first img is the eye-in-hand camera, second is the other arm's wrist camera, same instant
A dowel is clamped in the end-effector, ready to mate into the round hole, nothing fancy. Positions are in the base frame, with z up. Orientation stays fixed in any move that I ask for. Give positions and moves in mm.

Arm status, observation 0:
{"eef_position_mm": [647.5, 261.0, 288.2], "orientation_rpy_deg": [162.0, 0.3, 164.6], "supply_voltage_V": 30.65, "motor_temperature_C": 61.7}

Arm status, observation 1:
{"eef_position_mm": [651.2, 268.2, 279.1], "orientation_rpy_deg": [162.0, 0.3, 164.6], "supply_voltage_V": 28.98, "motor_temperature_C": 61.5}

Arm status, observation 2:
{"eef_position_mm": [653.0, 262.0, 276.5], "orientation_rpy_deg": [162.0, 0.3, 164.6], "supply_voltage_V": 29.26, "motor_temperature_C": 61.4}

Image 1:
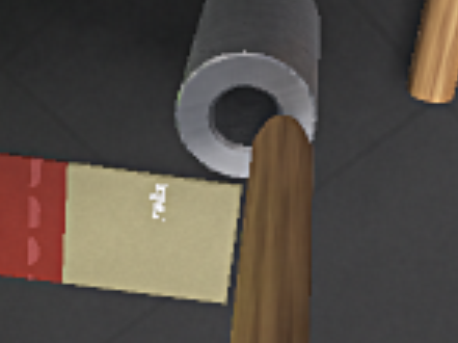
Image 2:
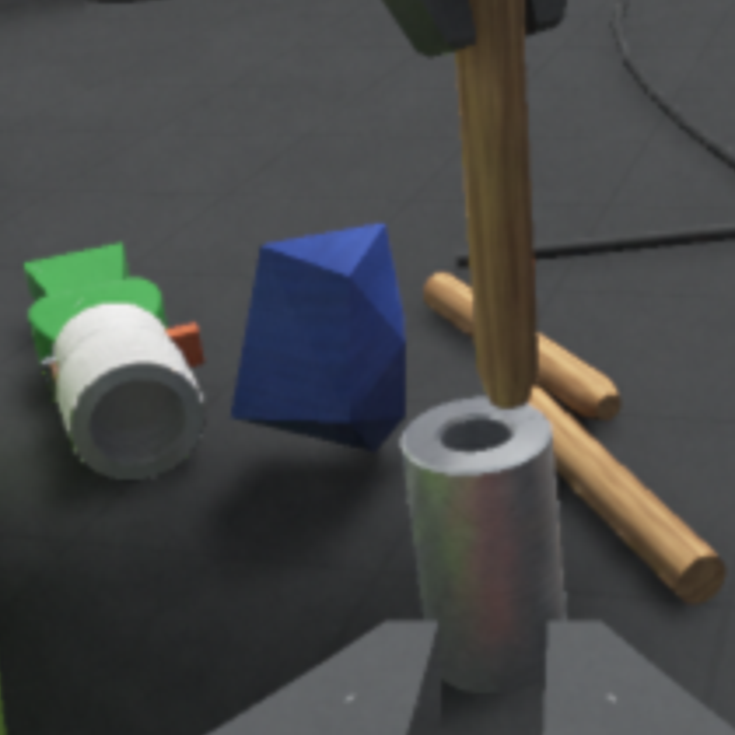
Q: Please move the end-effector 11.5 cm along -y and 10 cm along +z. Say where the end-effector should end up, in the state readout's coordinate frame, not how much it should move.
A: [653.0, 147.0, 376.5]
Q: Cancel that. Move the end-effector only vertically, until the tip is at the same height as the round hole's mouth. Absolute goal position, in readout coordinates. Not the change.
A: [653.0, 262.0, 273.6]
